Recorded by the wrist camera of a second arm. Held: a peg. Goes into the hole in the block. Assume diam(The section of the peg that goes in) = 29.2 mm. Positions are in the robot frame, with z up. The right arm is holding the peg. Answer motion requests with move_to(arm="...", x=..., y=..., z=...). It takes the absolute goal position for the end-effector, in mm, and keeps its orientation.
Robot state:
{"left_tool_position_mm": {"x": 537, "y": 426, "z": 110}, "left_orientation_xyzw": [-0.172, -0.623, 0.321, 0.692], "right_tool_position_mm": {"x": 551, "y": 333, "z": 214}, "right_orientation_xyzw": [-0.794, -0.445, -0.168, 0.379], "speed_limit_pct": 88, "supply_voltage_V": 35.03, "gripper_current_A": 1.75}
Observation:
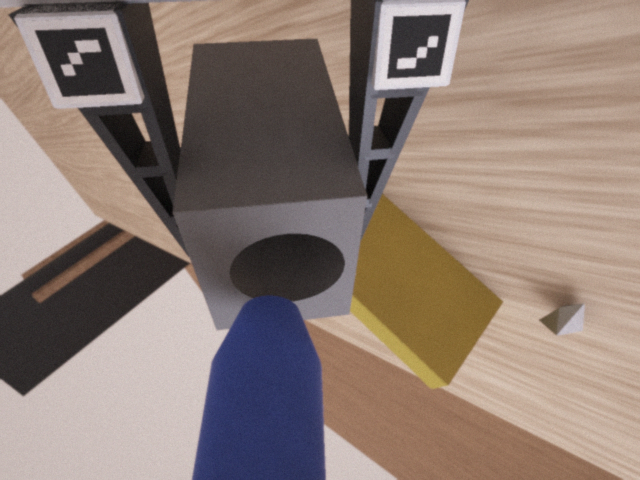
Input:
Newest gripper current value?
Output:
1.75 A
